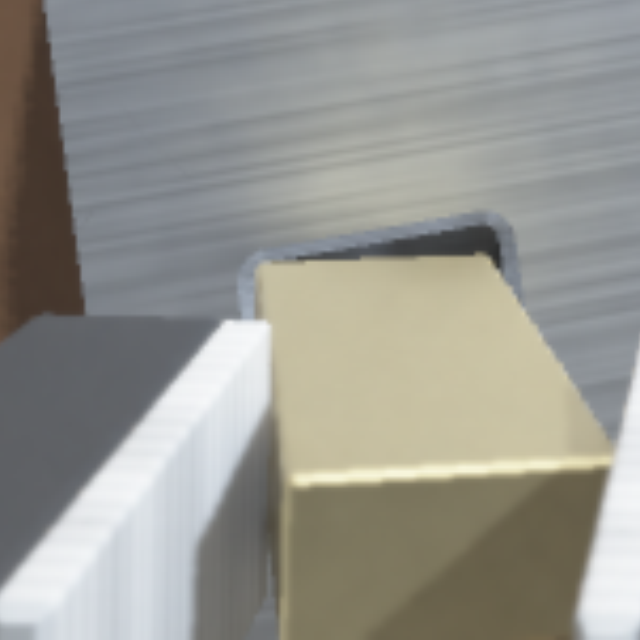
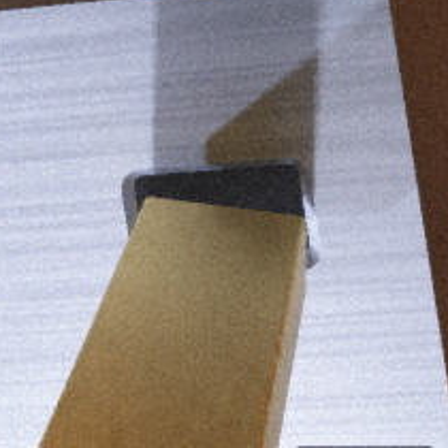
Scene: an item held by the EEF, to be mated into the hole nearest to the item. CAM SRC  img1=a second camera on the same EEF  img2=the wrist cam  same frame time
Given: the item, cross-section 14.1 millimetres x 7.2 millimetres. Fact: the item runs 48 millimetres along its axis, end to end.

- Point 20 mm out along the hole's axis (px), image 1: (379, 399)
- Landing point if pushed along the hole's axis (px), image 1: (373, 306)

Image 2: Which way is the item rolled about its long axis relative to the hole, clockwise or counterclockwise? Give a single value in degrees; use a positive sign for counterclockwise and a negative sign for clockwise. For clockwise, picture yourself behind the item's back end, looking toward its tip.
-9

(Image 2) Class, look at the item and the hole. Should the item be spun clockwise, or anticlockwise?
anticlockwise
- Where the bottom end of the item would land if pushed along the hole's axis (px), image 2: (227, 224)

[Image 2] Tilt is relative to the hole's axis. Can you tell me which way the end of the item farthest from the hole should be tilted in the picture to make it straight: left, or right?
Right

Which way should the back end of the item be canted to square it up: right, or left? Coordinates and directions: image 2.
It should be canted right.
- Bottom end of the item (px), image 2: (224, 244)

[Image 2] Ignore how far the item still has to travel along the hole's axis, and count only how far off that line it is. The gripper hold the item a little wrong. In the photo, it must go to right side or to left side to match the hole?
Left side

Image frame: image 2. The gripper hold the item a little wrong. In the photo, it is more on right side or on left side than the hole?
Right side
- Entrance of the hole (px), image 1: (384, 312)
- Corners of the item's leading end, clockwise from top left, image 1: (254, 262), (490, 253), (488, 374), (251, 386)
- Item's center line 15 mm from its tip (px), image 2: (191, 354)
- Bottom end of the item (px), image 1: (372, 318)
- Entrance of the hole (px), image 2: (220, 219)
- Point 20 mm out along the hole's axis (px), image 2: (198, 360)

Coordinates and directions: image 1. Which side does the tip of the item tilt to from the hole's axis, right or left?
Left

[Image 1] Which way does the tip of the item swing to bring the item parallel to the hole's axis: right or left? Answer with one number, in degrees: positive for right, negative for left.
5

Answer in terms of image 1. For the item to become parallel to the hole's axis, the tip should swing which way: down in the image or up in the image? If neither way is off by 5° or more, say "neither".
neither
